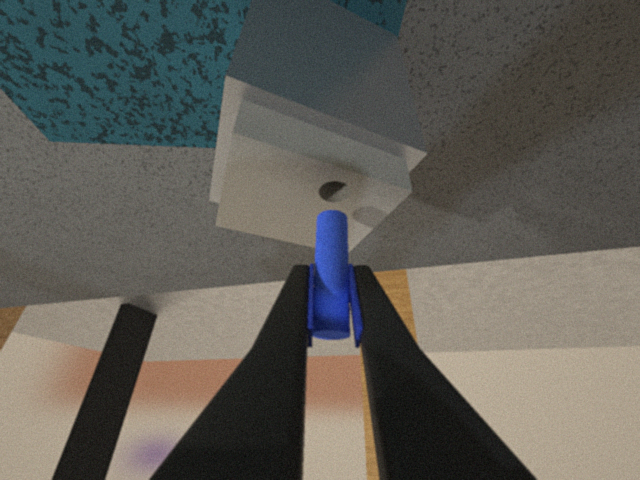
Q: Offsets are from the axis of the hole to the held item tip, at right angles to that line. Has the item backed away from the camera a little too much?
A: Yes
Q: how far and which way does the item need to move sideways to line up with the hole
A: 1.0 mm right
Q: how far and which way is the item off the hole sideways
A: 1.0 mm left
